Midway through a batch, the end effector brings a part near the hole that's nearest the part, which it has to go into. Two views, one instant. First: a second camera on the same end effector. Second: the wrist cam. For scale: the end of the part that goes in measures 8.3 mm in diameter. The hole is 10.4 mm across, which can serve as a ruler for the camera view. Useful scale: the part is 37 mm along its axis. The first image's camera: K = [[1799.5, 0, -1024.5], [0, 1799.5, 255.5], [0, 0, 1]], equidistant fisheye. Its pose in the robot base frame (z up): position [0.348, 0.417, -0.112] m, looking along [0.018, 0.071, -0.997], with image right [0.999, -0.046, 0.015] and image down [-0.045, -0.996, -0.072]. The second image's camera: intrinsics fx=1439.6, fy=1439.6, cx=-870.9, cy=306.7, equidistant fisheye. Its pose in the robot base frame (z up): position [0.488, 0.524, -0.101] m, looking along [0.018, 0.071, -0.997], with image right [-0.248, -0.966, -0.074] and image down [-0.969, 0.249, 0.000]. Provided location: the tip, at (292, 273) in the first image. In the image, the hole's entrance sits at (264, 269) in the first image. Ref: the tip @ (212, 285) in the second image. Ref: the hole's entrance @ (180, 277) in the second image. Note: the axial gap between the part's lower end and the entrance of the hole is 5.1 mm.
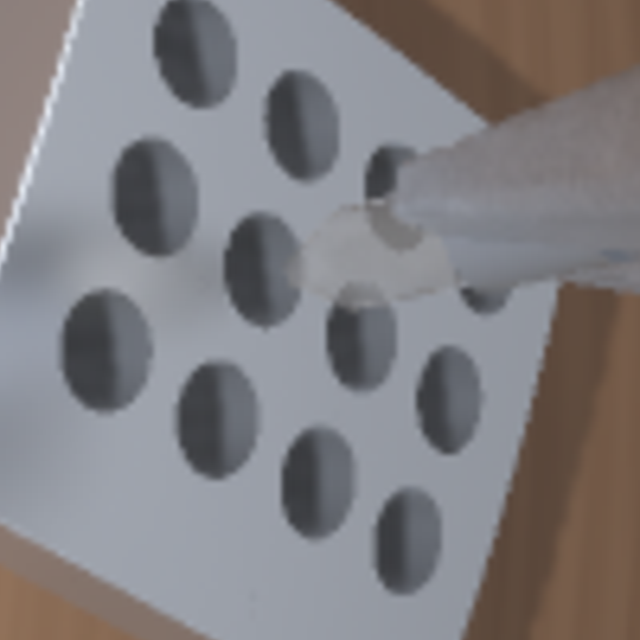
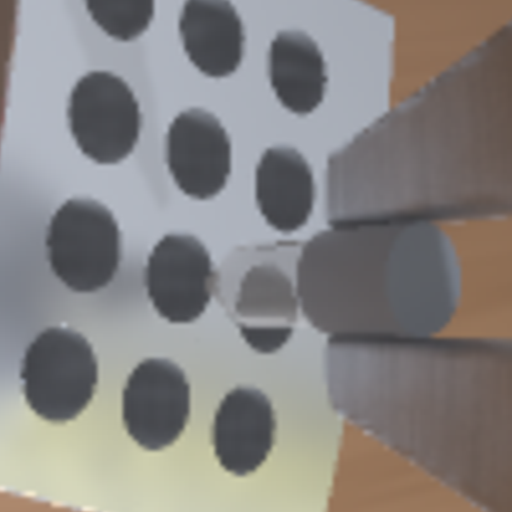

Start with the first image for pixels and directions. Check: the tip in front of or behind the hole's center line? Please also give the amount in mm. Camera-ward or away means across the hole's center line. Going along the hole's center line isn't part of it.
1.1 mm in front
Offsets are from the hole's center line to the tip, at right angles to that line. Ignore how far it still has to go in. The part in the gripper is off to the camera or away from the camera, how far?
To the camera, 1.1 mm.
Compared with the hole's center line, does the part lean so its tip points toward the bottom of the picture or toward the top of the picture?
down
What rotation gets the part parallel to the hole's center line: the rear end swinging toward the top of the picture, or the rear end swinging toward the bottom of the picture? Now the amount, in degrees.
5° down
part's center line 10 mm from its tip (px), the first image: (368, 254)
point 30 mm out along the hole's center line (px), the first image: (501, 243)
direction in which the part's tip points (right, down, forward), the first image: [-0.03, 0.16, 0.99]
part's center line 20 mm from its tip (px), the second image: (315, 282)
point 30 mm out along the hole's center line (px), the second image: (353, 271)
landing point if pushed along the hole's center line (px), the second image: (186, 285)
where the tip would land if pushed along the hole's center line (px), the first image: (256, 276)
